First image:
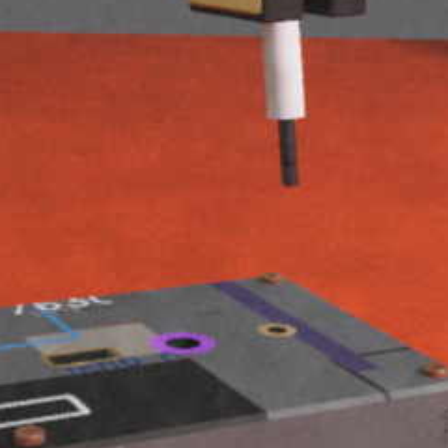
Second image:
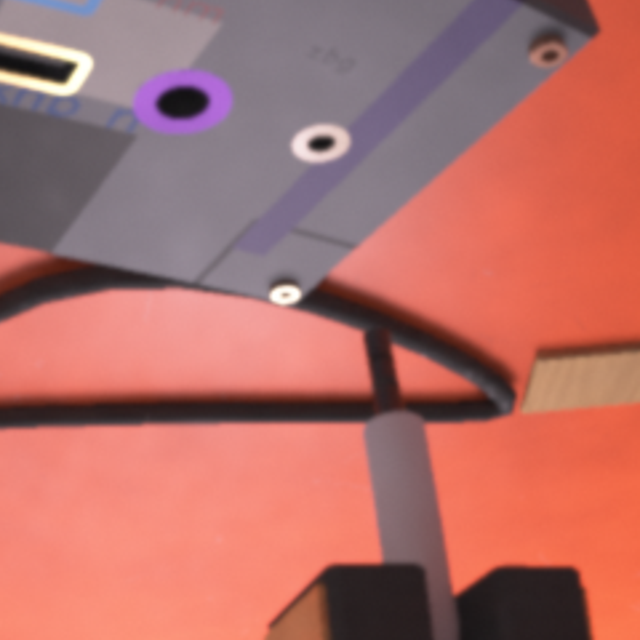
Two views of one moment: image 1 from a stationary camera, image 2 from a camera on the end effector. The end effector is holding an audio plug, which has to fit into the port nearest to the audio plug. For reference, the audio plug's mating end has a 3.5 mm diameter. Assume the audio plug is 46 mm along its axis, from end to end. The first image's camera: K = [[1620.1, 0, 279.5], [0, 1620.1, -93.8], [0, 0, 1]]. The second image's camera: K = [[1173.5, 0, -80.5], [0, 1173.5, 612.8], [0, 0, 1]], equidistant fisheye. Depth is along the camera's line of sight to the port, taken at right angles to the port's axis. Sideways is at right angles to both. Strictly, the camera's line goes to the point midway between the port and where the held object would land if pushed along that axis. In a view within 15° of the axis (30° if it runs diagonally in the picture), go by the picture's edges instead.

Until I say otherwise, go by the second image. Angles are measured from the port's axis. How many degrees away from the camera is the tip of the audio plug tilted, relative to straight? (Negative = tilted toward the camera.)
7°
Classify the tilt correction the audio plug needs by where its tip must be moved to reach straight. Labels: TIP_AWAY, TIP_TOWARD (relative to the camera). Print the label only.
TIP_TOWARD
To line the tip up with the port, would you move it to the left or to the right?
left
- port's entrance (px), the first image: (277, 330)
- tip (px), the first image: (290, 185)
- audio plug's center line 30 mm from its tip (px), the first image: (280, 37)
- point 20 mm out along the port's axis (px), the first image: (281, 232)
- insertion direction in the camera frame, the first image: [-0.04, 1.00, 0.06]
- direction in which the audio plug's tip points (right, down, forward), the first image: [0.07, 1.00, 0.00]
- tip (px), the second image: (375, 332)
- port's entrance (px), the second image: (321, 143)
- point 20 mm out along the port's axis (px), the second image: (346, 267)
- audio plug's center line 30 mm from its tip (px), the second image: (413, 553)
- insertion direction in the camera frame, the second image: [0.00, -0.96, 0.28]
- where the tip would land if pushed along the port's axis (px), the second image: (336, 144)
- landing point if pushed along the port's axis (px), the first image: (284, 328)
